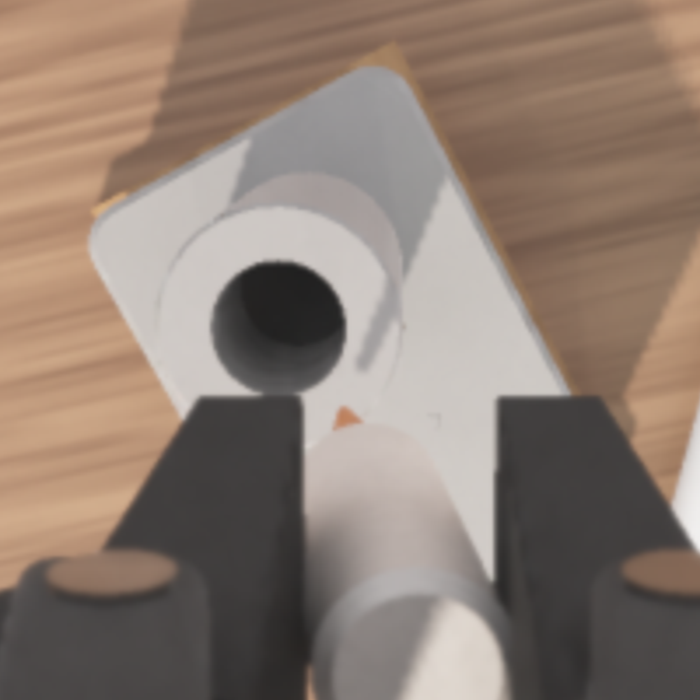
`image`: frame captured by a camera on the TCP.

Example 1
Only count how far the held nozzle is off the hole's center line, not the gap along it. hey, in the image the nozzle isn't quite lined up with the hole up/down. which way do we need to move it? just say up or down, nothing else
up
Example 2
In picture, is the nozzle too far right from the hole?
Yes
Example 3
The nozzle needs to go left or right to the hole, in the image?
Left
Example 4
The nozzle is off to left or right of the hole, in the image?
Right
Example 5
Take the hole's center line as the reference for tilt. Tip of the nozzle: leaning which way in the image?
Left
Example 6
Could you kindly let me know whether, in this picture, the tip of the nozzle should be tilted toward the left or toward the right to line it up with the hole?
The tip should be tilted toward the right.
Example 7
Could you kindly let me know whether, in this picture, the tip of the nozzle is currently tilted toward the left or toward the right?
The tip is tilted toward the left.
